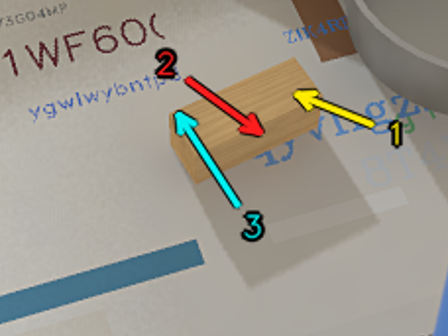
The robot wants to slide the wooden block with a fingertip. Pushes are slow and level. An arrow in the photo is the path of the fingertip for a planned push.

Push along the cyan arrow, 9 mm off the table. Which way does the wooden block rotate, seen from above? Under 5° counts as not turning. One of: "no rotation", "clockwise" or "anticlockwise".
clockwise
